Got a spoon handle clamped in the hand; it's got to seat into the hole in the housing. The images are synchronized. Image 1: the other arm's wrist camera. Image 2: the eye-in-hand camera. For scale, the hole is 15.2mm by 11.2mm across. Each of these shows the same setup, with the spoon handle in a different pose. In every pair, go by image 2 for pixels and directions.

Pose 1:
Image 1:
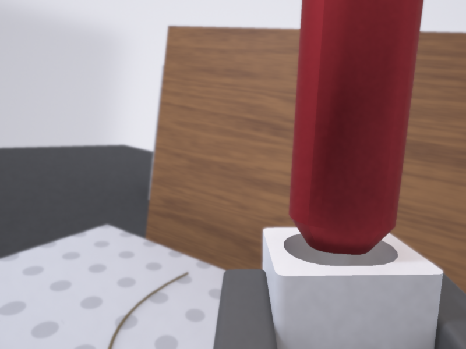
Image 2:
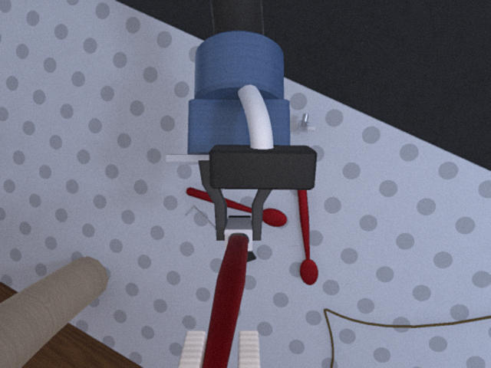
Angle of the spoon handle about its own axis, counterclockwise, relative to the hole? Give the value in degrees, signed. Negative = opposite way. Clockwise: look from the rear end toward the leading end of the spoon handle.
-5
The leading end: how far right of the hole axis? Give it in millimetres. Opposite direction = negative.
0
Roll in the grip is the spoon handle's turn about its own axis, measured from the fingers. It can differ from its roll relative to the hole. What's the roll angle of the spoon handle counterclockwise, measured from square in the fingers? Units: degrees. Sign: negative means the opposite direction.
-5
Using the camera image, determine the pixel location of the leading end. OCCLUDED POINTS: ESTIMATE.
(238, 240)
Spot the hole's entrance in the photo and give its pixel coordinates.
(238, 240)
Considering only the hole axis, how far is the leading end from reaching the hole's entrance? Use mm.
0 mm

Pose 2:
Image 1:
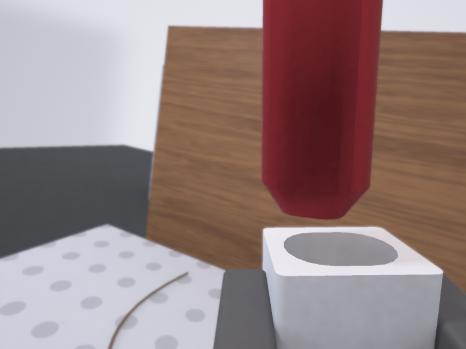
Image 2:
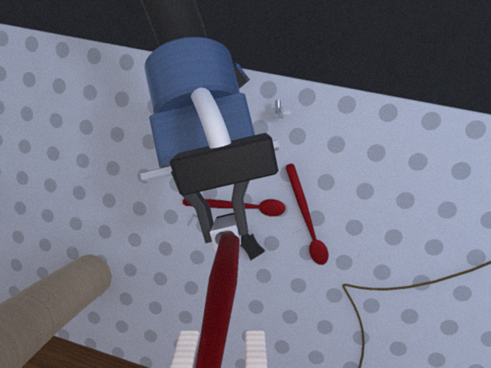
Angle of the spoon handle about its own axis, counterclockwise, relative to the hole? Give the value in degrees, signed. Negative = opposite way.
-25
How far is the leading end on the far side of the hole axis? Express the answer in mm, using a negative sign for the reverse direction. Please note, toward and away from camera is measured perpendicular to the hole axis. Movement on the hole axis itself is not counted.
-2
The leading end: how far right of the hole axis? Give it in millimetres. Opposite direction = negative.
3
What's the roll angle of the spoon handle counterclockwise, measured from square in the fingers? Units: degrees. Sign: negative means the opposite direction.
-11
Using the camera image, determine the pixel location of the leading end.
(230, 239)
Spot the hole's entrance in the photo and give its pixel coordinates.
(225, 238)
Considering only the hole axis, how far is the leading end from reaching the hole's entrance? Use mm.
5 mm

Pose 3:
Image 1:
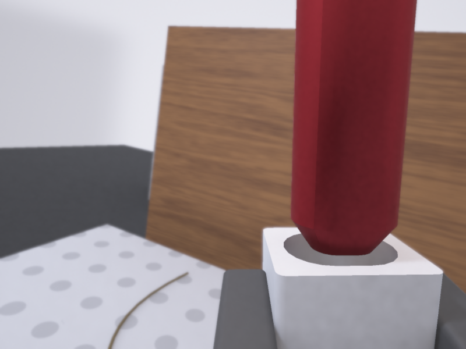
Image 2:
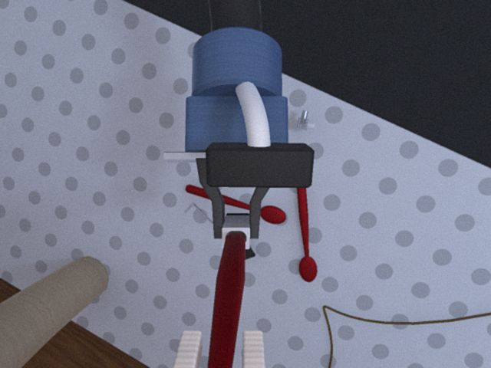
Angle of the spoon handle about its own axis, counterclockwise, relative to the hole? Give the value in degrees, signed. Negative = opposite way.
0
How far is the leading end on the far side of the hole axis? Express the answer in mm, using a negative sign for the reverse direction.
0
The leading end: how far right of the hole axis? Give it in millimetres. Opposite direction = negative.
0
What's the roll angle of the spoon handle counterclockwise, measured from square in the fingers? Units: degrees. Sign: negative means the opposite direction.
0
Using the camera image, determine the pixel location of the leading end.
(235, 238)
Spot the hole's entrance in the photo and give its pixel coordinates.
(236, 238)
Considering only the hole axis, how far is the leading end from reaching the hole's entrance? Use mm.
0 mm

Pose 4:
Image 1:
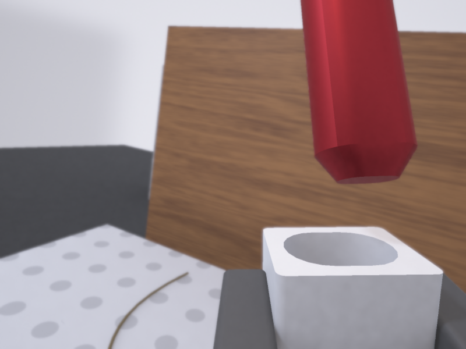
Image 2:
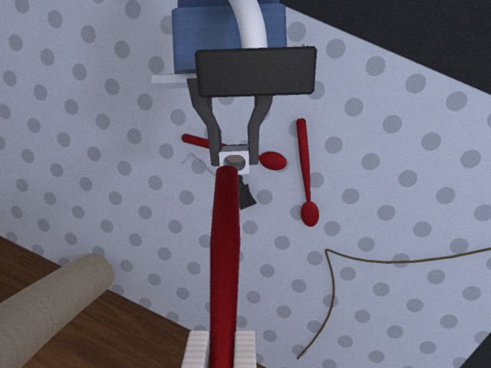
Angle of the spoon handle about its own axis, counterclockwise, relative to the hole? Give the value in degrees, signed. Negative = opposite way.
-2
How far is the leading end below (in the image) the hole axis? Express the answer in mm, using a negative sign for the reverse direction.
2
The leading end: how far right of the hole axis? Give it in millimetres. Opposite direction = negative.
-4
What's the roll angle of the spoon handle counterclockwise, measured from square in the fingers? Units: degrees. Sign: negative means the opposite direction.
-1
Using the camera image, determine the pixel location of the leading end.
(227, 169)
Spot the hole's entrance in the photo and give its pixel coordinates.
(234, 163)
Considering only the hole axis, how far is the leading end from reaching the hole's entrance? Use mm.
9 mm

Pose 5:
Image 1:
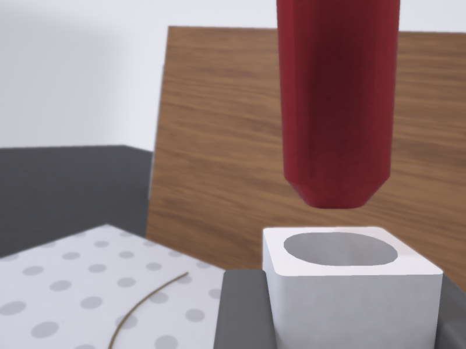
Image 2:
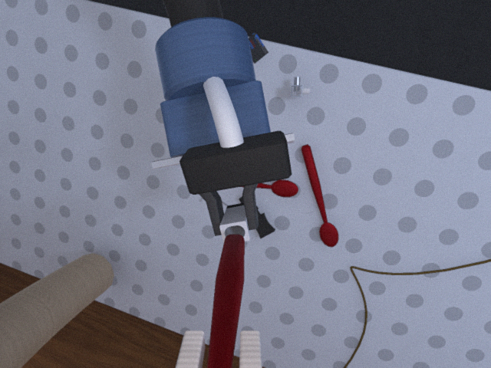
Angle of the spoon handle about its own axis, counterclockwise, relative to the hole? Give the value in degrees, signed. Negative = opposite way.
-12
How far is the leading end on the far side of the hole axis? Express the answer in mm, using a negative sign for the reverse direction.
2
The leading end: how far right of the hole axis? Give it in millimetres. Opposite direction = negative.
1
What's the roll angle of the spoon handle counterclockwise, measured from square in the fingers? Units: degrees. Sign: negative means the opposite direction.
0
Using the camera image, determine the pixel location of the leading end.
(234, 239)
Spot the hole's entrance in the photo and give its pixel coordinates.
(234, 233)
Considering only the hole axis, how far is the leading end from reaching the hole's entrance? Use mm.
6 mm
